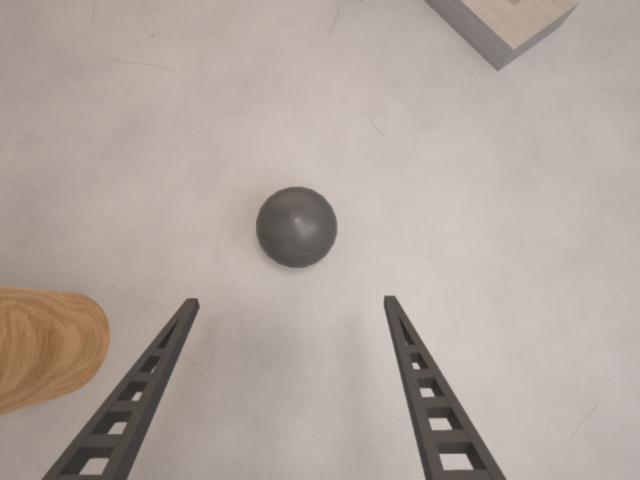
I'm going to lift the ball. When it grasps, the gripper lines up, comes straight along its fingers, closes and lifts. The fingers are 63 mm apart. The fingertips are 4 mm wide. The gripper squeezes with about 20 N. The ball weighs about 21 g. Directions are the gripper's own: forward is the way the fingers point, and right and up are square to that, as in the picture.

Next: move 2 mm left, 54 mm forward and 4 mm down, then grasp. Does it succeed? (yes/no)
yes

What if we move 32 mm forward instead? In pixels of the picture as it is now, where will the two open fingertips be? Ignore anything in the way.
(222, 250) and (370, 248)

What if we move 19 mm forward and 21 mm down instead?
(223, 308) and (371, 306)

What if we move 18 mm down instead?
(208, 339) and (379, 337)
